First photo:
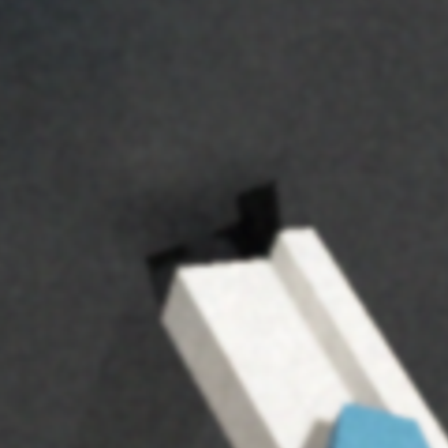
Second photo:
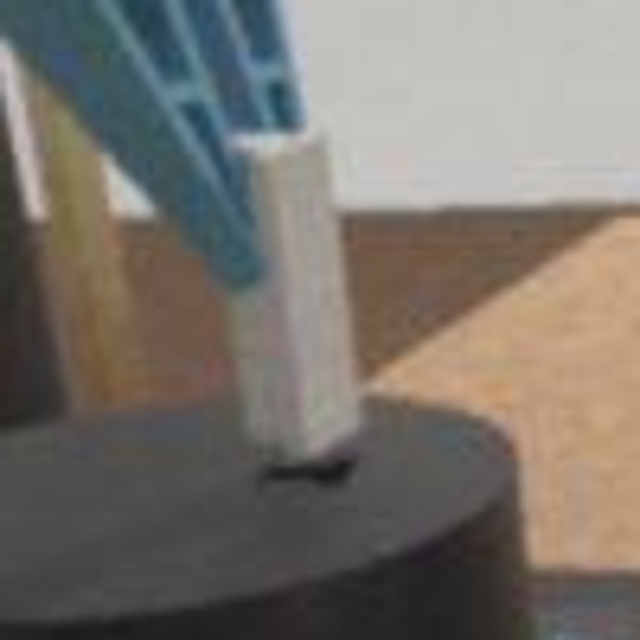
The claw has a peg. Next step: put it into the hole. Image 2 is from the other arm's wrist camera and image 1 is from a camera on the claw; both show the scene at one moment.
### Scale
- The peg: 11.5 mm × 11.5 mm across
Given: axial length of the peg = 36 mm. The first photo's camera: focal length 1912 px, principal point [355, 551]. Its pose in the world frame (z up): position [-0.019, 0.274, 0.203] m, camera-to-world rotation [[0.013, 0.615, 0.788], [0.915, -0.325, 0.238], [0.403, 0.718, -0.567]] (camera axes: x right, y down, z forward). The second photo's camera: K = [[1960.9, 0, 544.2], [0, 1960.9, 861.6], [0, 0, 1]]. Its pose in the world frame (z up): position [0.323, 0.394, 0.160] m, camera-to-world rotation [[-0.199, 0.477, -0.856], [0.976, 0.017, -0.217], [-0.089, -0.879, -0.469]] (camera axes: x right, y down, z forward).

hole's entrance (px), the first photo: [217, 257]
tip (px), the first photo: [232, 288]
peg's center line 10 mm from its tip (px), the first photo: [283, 374]
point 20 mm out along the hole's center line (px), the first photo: [309, 420]
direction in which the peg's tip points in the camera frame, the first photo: [-0.44, -0.75, 0.49]
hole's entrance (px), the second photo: [305, 472]
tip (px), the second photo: [298, 435]
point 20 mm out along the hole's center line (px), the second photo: [281, 312]
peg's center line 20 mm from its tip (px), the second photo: [276, 276]
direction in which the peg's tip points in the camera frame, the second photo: [0.06, 0.84, 0.55]
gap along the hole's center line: 5 mm
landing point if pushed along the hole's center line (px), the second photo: [303, 470]
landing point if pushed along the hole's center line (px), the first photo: [212, 253]
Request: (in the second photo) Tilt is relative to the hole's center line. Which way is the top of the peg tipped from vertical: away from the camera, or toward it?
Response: toward
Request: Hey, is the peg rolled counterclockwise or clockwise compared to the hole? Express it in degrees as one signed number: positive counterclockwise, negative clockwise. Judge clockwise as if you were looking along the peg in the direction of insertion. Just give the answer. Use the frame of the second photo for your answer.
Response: -22.9
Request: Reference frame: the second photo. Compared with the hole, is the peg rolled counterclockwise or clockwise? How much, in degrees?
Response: 22.9° clockwise
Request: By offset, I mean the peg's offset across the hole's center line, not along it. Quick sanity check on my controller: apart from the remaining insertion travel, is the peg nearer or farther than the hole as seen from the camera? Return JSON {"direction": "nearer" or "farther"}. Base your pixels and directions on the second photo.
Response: {"direction": "farther"}
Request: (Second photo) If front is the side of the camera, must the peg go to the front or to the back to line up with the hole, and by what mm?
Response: To the front, 1 mm.
